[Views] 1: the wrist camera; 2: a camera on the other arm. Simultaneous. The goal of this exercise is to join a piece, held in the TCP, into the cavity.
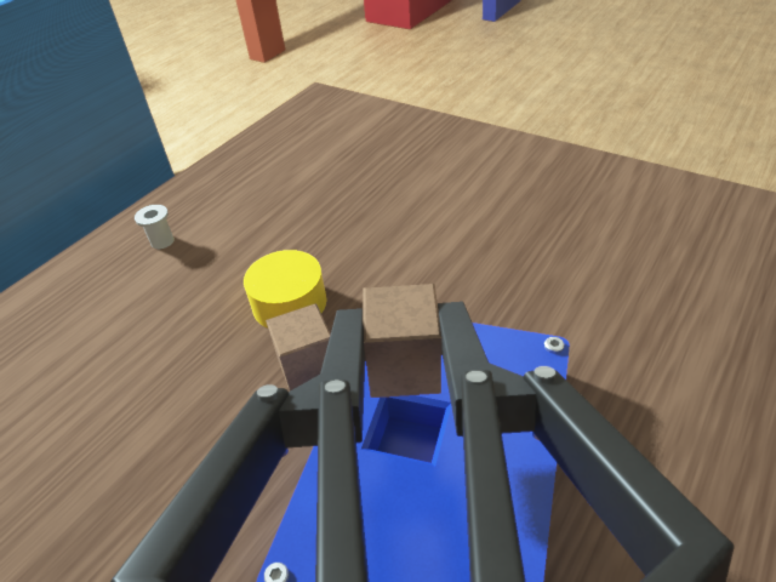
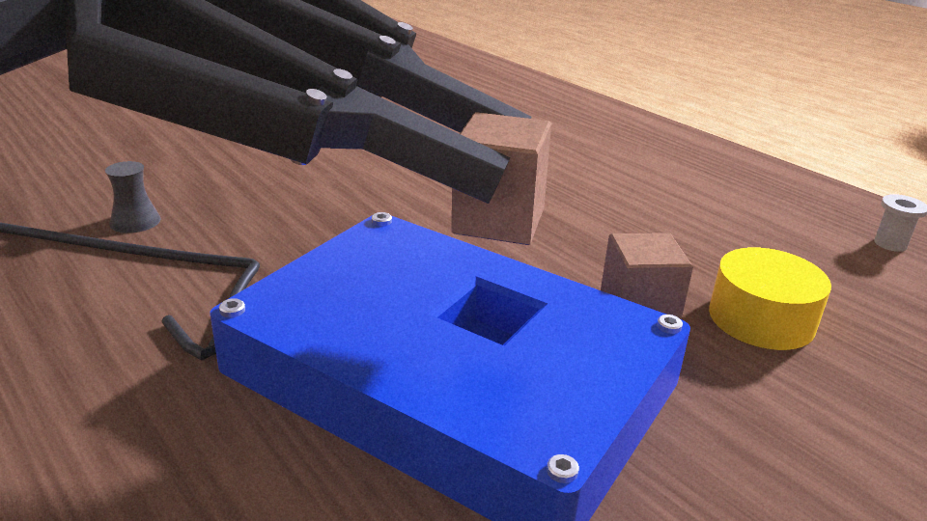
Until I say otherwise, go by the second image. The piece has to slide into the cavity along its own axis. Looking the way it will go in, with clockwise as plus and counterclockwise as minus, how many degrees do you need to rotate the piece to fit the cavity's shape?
+18.6°

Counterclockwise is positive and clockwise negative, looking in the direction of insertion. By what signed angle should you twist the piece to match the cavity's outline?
-18.6°

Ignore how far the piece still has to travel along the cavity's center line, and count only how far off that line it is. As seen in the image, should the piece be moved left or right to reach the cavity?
Left

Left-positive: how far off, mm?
-1 mm

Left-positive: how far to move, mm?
1 mm
